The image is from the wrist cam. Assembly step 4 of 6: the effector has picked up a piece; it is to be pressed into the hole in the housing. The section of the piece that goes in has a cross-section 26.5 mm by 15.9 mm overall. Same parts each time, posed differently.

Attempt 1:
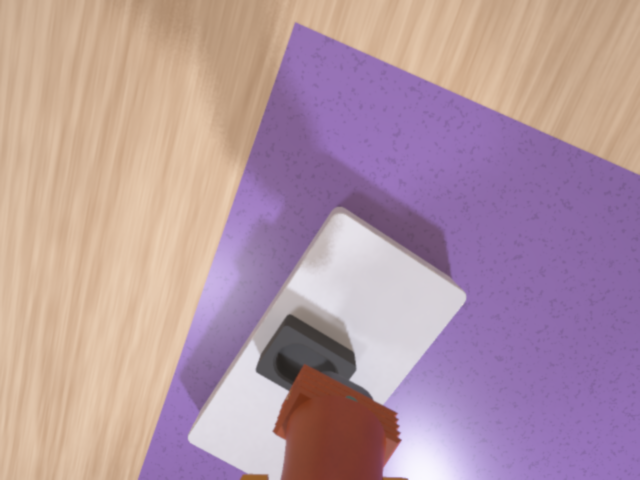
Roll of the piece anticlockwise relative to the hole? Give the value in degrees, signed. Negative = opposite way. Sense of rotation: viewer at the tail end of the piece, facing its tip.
6
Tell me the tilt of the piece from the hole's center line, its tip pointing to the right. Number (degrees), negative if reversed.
5
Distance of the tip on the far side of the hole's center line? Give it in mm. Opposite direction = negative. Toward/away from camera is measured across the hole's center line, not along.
-4.2
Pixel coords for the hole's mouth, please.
[305, 369]
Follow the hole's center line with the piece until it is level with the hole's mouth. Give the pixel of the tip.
[338, 361]
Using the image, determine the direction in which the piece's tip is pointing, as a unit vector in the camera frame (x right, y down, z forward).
[0.10, -0.20, 0.98]

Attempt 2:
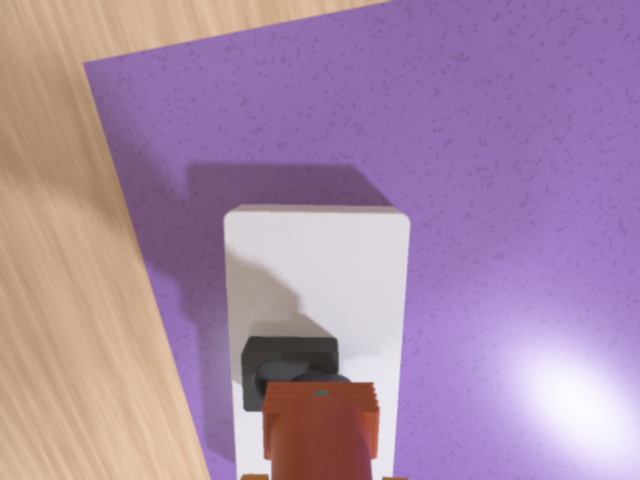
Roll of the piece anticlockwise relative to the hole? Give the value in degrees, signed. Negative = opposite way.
0
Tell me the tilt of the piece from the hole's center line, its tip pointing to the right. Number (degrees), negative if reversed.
-1
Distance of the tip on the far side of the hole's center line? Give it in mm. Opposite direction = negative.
-1.5
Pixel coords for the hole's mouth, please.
[290, 382]
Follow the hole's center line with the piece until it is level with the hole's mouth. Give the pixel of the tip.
[320, 381]
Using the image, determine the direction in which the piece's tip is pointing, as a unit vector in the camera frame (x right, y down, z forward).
[-0.02, -0.23, 0.97]

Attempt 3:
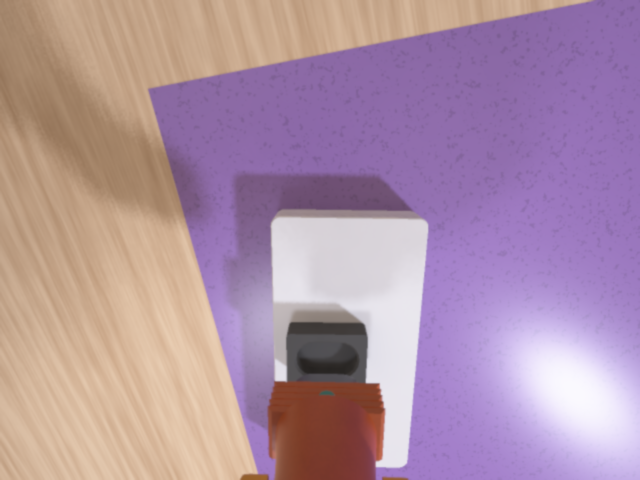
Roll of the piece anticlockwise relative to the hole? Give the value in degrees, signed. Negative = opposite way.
0
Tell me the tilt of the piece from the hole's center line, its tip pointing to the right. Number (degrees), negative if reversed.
1
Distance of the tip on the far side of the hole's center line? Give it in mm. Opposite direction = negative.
-7.7
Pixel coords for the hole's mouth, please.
[326, 360]
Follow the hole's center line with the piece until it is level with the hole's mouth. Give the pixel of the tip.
[326, 345]
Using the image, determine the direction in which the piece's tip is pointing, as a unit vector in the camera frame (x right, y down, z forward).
[0.01, -0.23, 0.97]

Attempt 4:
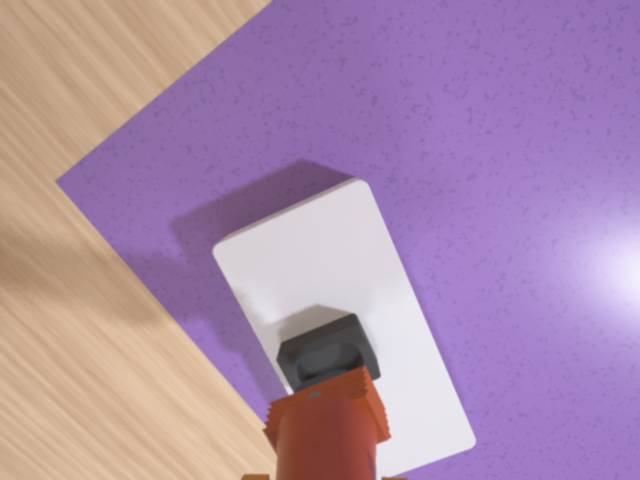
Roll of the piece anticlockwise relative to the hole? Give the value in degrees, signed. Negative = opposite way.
0
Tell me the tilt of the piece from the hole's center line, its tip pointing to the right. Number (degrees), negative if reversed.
0
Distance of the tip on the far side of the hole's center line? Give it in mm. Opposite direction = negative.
-0.4
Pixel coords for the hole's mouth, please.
[328, 367]
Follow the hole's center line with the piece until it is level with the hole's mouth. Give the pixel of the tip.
[327, 366]
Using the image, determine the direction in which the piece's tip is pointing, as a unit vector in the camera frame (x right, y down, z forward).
[0.02, -0.23, 0.97]
